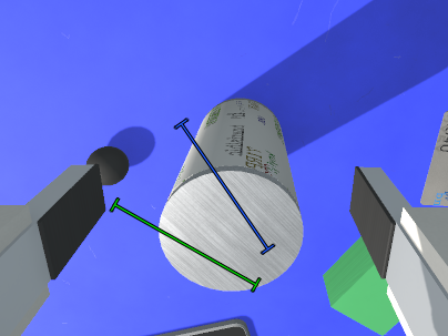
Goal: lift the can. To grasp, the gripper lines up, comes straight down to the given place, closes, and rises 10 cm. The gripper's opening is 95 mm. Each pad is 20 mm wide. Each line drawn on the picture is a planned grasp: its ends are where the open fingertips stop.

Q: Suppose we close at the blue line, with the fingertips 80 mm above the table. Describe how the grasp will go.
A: It's held firmly, and lifts cleanly.
